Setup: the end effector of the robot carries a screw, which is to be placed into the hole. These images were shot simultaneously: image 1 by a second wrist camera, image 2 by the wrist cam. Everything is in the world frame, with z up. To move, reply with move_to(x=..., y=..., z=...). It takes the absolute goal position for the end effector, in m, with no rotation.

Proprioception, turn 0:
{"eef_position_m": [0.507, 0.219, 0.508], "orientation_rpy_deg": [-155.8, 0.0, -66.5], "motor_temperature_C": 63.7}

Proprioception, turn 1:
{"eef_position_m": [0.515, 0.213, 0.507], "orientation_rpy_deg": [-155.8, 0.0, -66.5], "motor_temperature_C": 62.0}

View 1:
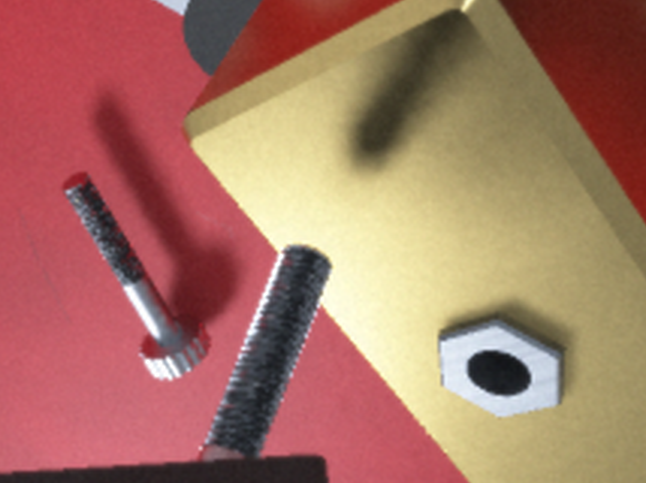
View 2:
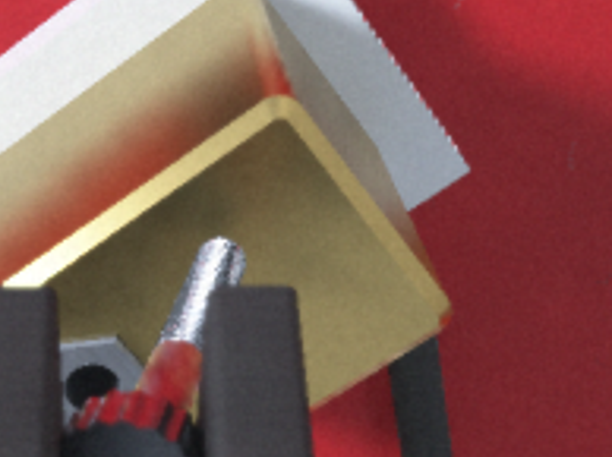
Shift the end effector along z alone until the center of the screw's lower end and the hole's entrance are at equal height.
move_to(x=0.515, y=0.213, z=0.503)
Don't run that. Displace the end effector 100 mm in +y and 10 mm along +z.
move_to(x=0.515, y=0.313, z=0.517)
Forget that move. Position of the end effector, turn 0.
[0.507, 0.219, 0.508]
